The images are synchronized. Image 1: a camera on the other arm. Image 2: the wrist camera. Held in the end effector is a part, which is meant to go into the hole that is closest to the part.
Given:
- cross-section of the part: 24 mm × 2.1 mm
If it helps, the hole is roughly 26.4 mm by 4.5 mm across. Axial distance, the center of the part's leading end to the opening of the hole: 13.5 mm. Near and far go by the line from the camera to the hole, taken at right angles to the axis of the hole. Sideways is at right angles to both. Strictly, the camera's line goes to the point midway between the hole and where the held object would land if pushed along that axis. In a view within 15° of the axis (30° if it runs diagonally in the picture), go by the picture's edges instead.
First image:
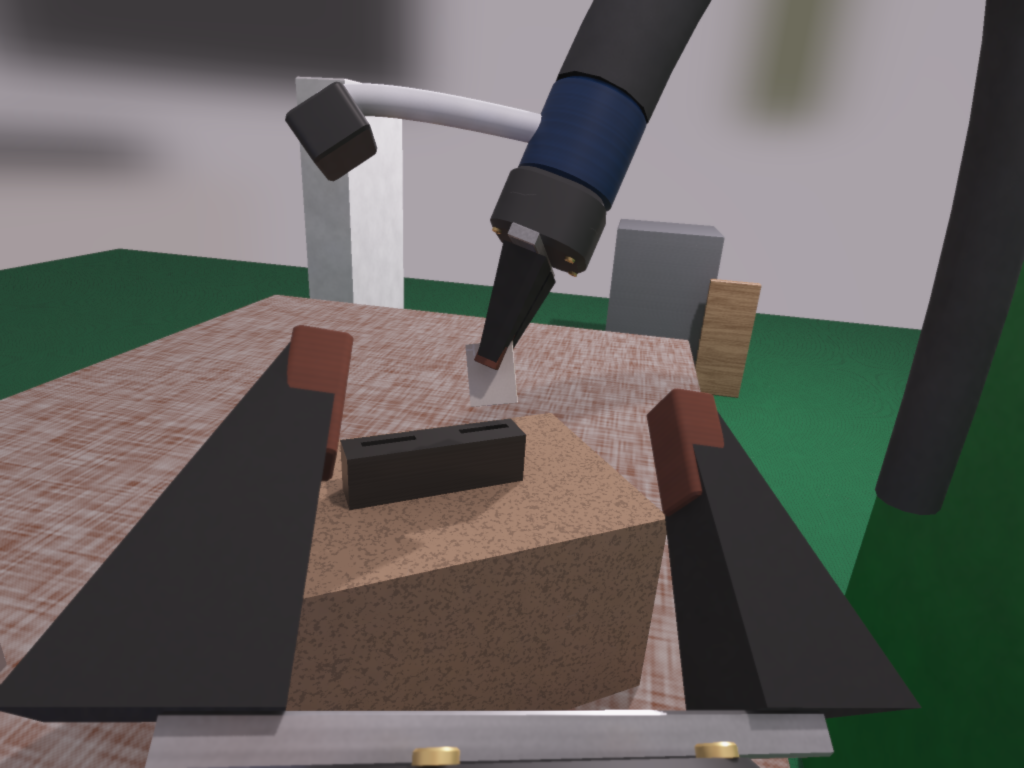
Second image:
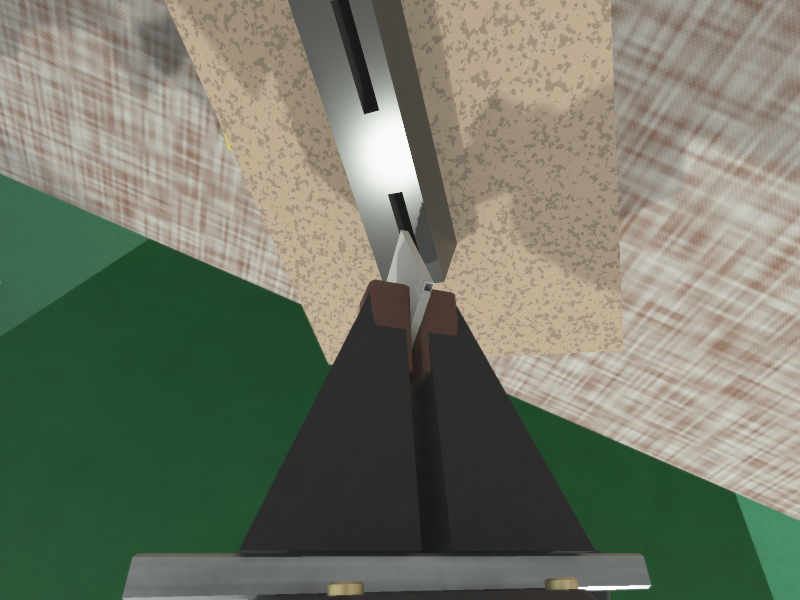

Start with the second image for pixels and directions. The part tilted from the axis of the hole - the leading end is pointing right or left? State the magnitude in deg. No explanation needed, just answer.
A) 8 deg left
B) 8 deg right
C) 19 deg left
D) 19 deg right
C
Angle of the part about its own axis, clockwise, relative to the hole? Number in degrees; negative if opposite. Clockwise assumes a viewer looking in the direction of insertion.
31
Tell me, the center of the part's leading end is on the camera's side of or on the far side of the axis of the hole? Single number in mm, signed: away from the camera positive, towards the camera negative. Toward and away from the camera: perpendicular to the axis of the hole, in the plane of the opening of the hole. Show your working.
The second image: leading end at (393, 269), hole at (406, 234)
The first image: leading end at (494, 404), hole at (483, 428)
Let g be the gap along the axis, d the offset away from the second image's camera, and s the offset to the right in the second image
s ≈ 1.4 mm
In the second image it looks 10.6 mm out along the axis: 0.5 g + 0.87 d - 0.01 s = 10.6
In the first image it looks 12.1 mm out along the axis: 0.9 g - 0.14 d + 0.41 s = 12.1
Solving: g = 13.5 mm, d = 4.4 mm
Final answer: 4.4
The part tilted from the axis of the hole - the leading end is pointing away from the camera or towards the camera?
away
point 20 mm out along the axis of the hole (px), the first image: (485, 392)
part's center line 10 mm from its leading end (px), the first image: (492, 385)
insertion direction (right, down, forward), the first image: [-0.06, 0.93, 0.37]
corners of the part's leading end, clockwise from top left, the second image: (400, 229), (408, 231), (386, 305), (379, 304)
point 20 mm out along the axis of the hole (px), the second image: (389, 266)
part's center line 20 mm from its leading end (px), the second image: (405, 303)
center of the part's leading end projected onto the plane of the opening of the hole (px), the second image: (404, 247)
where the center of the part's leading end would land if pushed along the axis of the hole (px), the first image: (493, 428)
